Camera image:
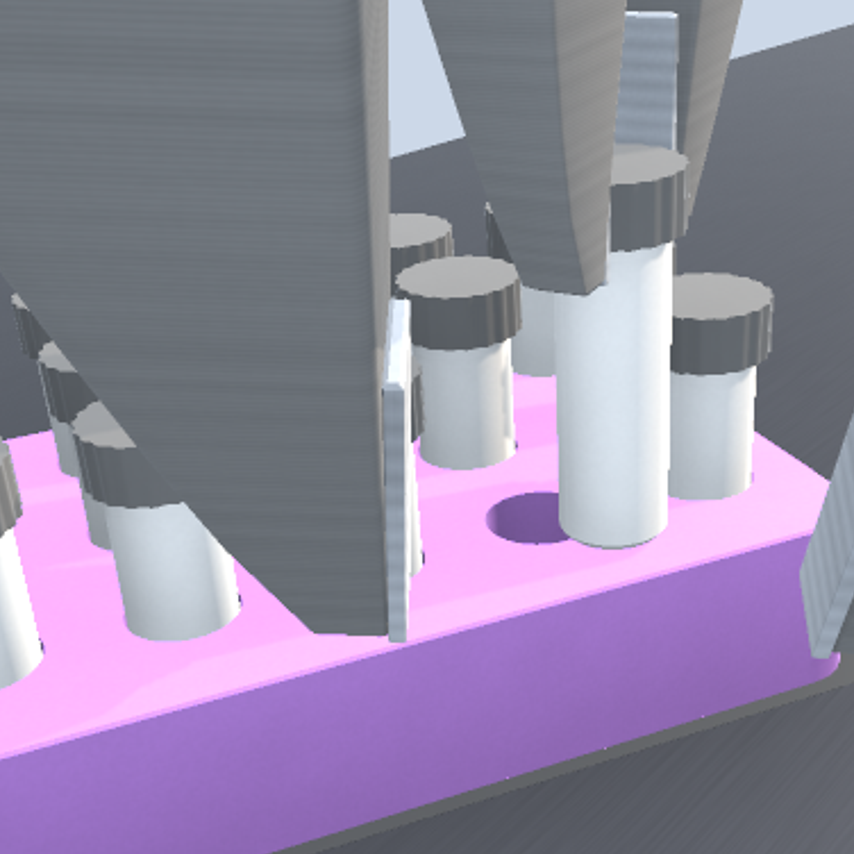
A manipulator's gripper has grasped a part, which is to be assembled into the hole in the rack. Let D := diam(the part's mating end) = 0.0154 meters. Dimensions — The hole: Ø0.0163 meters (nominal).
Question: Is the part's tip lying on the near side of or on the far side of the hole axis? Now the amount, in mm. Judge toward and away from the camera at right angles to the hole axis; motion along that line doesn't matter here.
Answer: near side, 5 mm
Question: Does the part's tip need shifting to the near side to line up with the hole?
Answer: no
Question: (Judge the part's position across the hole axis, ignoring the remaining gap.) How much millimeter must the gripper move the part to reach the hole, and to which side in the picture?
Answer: 11 mm to the left
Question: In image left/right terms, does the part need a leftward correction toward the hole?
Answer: Yes
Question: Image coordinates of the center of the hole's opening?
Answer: [539, 517]
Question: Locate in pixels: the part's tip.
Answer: [613, 525]
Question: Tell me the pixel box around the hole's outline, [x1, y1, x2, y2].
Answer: [485, 492, 594, 544]
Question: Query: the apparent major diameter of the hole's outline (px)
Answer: 110 px
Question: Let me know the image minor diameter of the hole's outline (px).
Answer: 52 px
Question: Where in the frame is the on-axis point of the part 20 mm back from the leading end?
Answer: [612, 397]
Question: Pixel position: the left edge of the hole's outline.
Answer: [485, 518]
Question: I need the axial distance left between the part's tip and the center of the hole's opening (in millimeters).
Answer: 1 mm
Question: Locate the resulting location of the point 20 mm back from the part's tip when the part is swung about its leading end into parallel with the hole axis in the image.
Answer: [612, 397]
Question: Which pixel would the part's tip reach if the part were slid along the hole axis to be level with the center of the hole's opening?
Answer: [613, 533]
